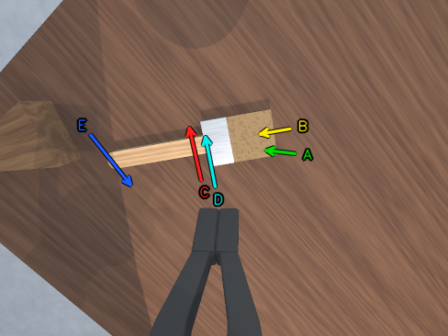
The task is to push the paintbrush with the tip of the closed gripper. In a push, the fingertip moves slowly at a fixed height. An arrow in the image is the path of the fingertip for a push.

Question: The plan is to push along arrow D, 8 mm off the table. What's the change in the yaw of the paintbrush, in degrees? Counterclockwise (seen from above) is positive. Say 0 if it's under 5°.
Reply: 0
